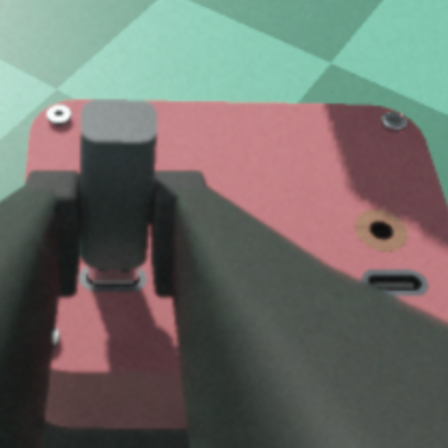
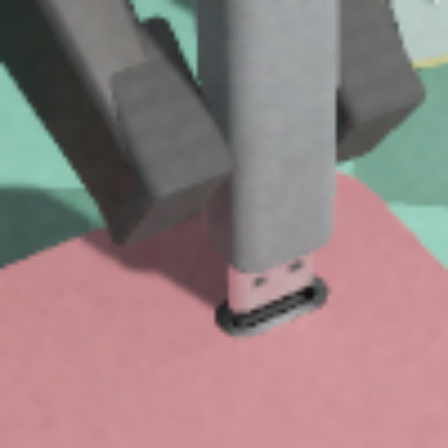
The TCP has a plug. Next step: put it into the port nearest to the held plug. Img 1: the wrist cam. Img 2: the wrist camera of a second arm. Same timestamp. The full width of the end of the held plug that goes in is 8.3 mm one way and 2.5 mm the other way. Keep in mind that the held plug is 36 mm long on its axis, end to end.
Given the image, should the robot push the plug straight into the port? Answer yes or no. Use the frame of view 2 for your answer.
Yes. It's lined up and straight, so guide it straight in.

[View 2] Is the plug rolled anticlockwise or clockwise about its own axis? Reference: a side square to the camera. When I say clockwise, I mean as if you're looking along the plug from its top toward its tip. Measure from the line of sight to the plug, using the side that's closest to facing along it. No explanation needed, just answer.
Anticlockwise

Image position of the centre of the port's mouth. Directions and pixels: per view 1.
[113, 278]

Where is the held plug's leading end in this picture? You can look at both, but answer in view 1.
[113, 275]

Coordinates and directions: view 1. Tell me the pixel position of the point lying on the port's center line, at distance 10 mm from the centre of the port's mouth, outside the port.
[114, 241]

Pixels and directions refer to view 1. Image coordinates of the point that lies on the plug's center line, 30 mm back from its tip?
[117, 150]

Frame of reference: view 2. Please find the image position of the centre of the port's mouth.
[272, 304]

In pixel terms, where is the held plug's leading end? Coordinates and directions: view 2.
[270, 292]

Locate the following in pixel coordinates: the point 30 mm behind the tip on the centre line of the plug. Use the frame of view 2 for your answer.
[266, 22]

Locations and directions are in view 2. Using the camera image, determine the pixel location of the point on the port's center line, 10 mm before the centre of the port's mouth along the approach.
[270, 223]

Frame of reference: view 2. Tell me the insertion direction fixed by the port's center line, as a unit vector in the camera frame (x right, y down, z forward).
[0.01, 0.64, 0.77]

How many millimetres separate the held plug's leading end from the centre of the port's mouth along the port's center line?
1.3 mm

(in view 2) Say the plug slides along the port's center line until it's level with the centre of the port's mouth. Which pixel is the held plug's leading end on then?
[270, 302]

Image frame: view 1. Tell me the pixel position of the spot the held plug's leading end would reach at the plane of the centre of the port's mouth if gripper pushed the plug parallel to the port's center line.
[113, 279]

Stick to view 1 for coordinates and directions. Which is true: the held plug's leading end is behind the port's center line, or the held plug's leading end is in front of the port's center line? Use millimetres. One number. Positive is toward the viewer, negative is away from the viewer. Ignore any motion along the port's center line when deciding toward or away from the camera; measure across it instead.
+0.3
